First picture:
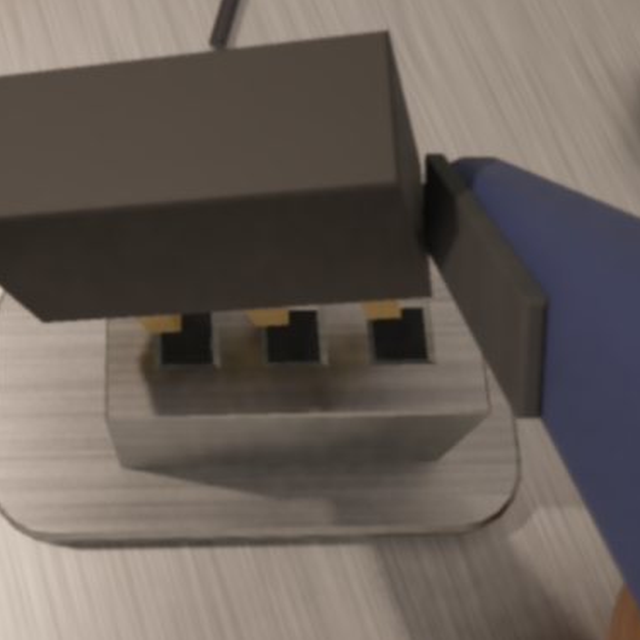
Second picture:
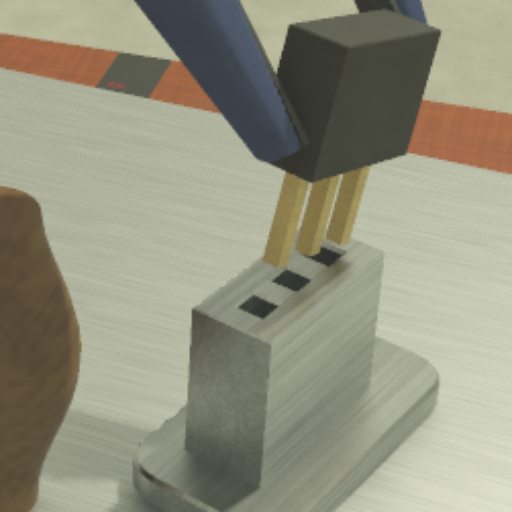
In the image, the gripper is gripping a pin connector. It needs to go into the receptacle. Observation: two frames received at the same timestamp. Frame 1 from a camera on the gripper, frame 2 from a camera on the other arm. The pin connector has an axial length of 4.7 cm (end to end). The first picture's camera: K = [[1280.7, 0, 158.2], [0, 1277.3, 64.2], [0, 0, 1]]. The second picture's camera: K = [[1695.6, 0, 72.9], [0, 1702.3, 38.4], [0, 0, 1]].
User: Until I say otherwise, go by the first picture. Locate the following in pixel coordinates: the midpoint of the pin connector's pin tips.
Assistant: (271, 309)

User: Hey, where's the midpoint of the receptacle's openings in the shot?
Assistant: (293, 334)

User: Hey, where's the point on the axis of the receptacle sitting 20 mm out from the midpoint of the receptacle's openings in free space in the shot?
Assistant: (307, 285)

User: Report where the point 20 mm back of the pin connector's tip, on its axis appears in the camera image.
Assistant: (231, 247)

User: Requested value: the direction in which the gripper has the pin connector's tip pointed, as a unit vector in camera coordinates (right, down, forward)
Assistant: [0.27, 0.46, 0.85]

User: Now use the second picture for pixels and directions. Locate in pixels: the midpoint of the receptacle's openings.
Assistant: (291, 277)

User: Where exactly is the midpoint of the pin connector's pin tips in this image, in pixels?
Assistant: (306, 251)

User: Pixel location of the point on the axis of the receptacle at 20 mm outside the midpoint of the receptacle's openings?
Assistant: (298, 190)

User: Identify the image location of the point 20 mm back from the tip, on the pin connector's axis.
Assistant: (332, 158)

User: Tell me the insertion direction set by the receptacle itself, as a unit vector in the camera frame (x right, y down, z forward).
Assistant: [-0.02, 0.90, 0.43]

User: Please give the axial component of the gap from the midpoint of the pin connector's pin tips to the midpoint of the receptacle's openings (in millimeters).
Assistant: 6

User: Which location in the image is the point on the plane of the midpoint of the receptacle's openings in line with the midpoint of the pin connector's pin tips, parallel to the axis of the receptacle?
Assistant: (304, 274)

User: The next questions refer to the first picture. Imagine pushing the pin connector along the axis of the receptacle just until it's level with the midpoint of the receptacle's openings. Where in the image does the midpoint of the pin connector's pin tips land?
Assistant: (268, 321)

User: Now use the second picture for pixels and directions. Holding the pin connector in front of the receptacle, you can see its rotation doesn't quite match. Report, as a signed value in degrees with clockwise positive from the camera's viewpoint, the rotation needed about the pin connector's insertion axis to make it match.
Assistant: -1.5 degrees

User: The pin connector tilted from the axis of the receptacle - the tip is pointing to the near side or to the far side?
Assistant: Near side

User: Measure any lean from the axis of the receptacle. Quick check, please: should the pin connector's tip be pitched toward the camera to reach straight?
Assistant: No

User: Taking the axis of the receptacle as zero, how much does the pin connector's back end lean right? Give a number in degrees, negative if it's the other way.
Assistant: 9.6

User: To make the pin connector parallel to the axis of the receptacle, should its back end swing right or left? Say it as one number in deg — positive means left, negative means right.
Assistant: 9.6

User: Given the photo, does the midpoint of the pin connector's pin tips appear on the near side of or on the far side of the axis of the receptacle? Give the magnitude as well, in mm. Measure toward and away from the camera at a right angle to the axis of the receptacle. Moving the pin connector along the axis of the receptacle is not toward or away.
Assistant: 2 mm to the far side

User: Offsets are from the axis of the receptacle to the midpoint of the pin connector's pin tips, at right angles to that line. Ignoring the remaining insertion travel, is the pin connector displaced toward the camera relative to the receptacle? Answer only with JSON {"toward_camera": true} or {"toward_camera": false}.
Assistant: {"toward_camera": false}

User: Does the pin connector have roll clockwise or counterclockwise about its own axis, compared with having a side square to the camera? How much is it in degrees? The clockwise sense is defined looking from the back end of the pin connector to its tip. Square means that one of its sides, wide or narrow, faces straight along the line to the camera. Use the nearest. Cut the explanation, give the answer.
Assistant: 26.3° clockwise
